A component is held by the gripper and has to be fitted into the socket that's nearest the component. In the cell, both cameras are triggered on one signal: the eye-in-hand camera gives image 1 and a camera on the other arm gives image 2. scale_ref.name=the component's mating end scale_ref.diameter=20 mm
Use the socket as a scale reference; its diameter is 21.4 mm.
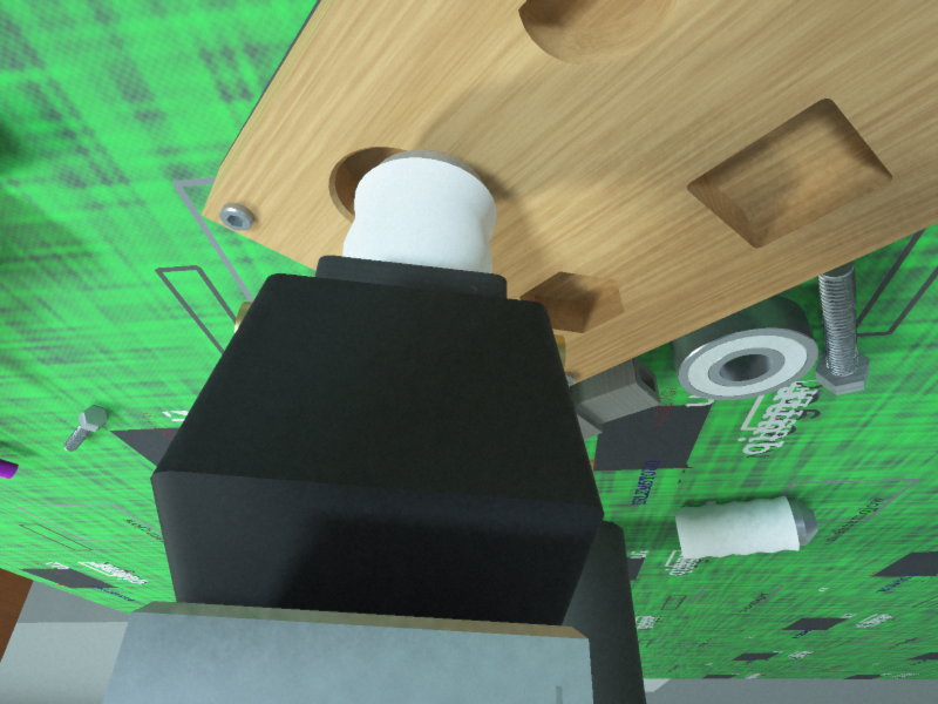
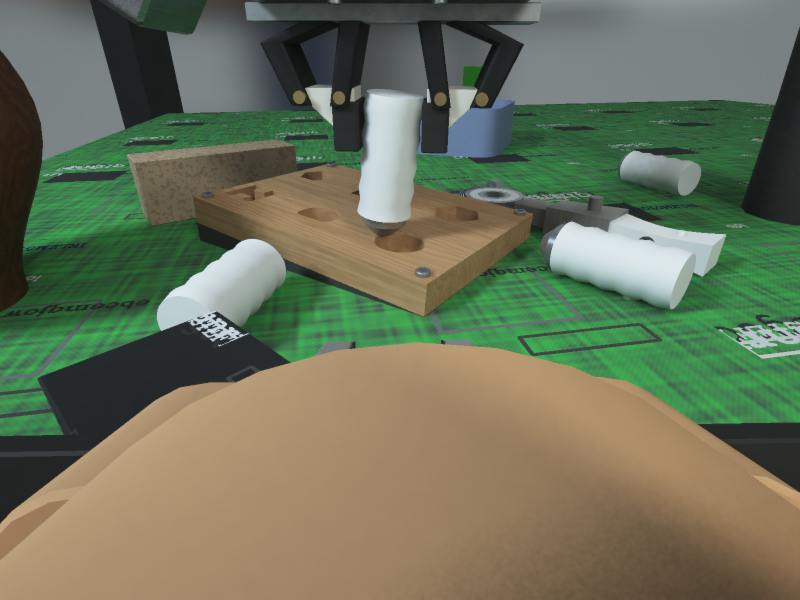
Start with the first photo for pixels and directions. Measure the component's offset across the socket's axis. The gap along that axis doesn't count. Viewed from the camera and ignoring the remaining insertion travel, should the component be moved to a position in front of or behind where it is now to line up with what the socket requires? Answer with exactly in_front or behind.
behind
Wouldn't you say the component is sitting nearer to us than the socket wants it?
Yes
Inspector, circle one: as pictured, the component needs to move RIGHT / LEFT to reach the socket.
Left
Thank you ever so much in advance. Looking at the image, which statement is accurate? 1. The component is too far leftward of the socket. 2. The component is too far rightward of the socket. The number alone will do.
2
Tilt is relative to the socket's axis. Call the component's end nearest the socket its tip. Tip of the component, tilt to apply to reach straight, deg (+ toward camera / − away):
-3°
